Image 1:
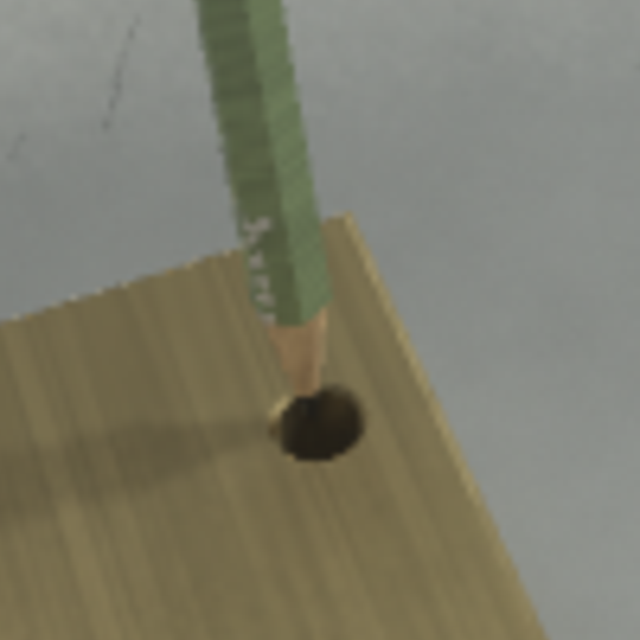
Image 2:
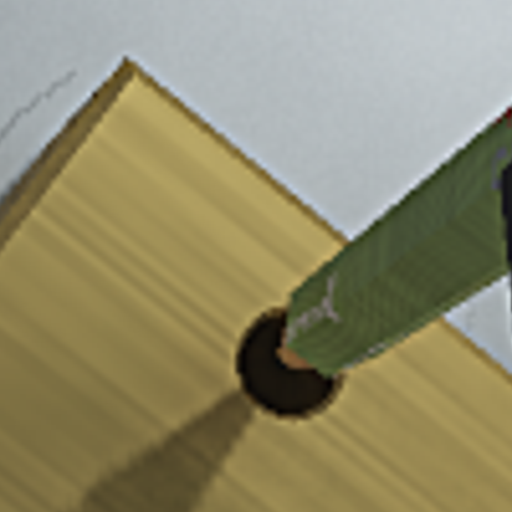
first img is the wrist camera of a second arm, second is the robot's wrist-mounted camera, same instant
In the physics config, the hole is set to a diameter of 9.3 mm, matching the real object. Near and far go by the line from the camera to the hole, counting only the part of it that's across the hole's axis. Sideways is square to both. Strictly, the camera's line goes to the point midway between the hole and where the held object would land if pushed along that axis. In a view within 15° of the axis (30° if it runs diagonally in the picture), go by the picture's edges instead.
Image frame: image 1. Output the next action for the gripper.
Swing the held pencil's rear end 5° toward the camera, pivoting on its leading end. Move the held pencil 0.6 mm right and 0.7 mm toward the camera. Then slide it straight in.
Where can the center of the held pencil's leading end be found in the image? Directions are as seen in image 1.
(312,416)
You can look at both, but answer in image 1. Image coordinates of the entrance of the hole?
(318,422)
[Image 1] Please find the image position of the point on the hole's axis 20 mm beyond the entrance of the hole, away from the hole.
(302,294)
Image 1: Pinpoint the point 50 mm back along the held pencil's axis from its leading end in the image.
(247,51)
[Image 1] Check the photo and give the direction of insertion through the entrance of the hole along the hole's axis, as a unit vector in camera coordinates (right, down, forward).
[0.04, 0.82, 0.58]
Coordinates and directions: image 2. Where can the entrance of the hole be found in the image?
(291,363)
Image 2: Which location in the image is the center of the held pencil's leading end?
(282,361)
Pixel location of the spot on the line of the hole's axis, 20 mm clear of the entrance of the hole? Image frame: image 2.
(369,331)
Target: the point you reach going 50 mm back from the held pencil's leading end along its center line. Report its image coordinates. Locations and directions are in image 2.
(457,234)
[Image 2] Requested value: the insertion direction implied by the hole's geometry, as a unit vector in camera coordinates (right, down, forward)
[-0.21, 0.02, 0.98]
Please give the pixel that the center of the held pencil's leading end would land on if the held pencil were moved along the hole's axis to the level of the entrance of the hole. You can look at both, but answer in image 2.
(282,361)
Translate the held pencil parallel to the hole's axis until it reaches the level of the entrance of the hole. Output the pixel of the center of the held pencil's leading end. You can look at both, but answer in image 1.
(312,418)
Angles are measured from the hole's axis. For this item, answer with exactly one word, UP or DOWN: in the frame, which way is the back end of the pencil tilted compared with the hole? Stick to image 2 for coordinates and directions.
UP
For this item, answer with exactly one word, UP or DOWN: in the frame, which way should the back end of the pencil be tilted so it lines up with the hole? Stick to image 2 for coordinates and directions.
DOWN
